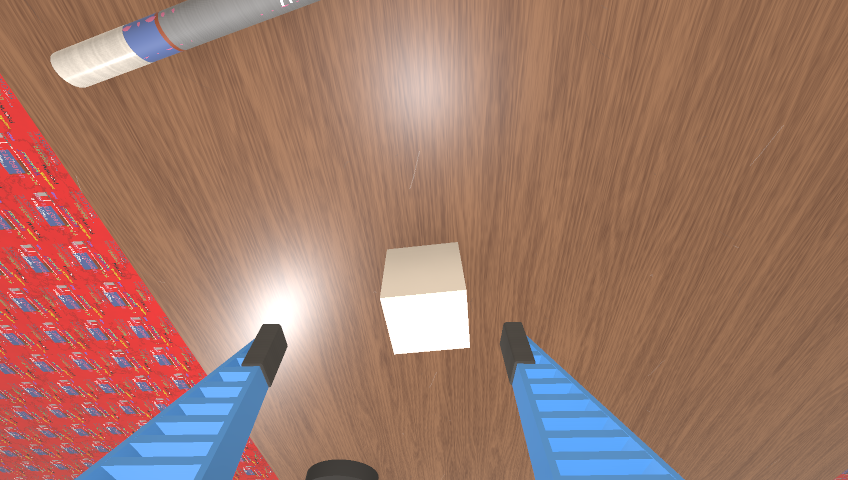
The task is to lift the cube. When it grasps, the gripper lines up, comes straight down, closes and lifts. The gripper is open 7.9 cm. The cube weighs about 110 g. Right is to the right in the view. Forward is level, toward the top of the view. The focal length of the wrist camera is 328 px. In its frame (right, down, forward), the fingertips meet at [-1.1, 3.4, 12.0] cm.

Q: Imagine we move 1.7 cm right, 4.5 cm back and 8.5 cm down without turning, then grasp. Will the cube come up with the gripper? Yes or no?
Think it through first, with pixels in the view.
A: Open fingertips: [371, 279] and [491, 279]
Their height above the table: 2.2 cm
Way in: clear.
The fingers overlap it by 2.7 cm from their tips.
Width at the pads: 4.9 cm
Once gripped, the pads press on it head-on.
Weight: about 110 g
Center of mass: [426, 296], 1.3 cm horizontally from the middle of where it's gripped
The pads can hold that.
Answer: Yes
